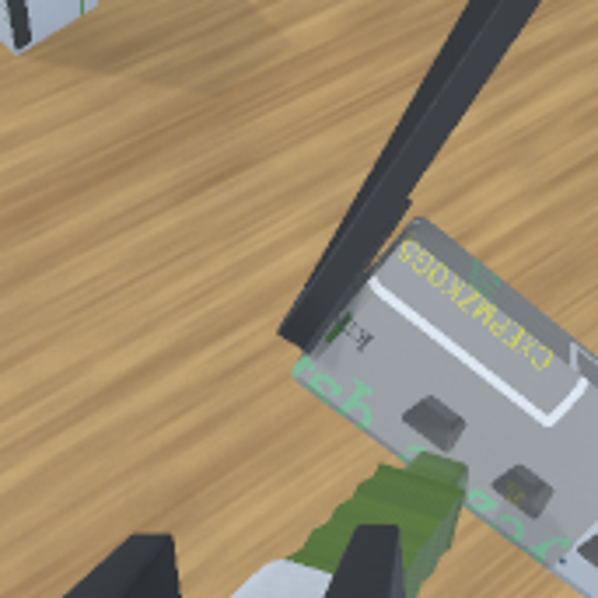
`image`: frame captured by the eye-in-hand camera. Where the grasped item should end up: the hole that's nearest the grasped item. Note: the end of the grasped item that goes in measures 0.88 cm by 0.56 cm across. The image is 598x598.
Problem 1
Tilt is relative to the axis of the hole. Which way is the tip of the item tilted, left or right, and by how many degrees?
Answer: Right, 12 degrees

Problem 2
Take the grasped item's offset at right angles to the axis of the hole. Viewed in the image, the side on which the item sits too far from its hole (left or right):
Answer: Right

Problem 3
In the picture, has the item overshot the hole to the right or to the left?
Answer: It has overshot to the right.

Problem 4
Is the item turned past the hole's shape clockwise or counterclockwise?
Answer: counterclockwise

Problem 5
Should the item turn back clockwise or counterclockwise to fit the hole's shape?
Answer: clockwise

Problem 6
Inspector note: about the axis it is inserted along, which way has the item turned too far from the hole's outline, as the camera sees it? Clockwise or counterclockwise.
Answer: counterclockwise

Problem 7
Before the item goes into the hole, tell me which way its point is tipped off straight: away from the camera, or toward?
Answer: Away

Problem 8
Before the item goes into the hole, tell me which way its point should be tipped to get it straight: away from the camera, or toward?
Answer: Toward

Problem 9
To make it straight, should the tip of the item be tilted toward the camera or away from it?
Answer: The tip should be tilted 5° toward the camera.
